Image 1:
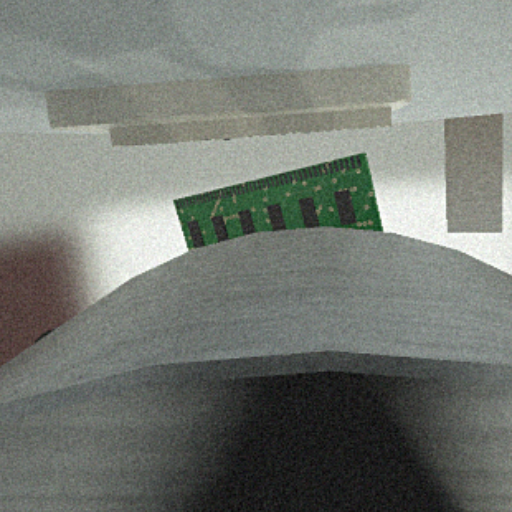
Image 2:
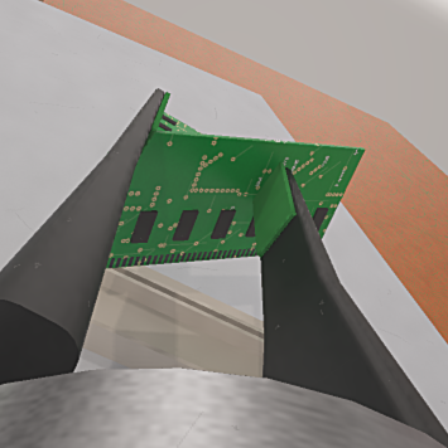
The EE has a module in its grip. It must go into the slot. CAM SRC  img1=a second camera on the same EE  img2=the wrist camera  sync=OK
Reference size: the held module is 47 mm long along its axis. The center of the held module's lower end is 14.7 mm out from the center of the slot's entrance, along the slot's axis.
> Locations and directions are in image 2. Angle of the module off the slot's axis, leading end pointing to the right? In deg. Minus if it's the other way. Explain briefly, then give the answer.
Leading end at [220, 258]
30 mm back along its center line: [251, 184]
If it were straight, that would be at [265, 189]
The difference has a component of 14.4 px to the left
At about 3.11 px/mm, that's 14.4 / 3.11 = 4.6 mm
Its tail end leans asin(4.6 / 30) = 9° that way, so its leading end points to the right
So: 9
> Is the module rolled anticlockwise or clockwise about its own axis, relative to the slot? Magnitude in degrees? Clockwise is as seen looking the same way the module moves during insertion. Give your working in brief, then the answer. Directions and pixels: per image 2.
Across its leading end, its midline runs from [101, 267] to [310, 250]
Matched to the slot, that would run from [101, 221] to [334, 293]
So it's rolled about 30° anticlockwise
So: anticlockwise, 30°
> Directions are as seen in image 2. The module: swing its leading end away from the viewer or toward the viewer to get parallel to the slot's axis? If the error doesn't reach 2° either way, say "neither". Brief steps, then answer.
Leading end at [220, 258]
30 mm back along its center line: [251, 184]
If it were straight, that would be at [265, 189]
The difference has a component of 2.6 px toward the viewer
At about 1.21 px/mm, that's 2.6 / 1.21 = 2.1 mm
Its tail end leans asin(2.1 / 30) = 4° that way, so its leading end points away from the viewer
So: toward
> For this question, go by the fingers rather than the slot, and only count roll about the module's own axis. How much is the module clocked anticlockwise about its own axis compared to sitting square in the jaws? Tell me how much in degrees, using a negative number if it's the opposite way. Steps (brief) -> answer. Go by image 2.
Across its leading end, its midline runs from [101, 267] to [310, 250]
Square in the fingers, that would run from [101, 221] to [334, 293]
So it's rolled about 30° anticlockwise
So: 30
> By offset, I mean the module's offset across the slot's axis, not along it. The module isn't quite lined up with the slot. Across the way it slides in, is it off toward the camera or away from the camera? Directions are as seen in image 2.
away
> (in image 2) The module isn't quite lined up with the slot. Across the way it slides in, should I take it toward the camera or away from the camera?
toward
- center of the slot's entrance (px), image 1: [252, 136]
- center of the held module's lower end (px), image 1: [255, 179]
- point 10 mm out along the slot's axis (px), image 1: [255, 166]
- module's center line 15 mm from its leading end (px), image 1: [266, 219]
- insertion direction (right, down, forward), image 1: [-0.07, -0.98, -0.18]
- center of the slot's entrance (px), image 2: [193, 303]
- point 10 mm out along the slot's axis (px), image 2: [208, 282]
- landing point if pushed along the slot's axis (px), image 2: [200, 289]
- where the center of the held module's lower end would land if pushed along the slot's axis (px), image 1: [251, 137]
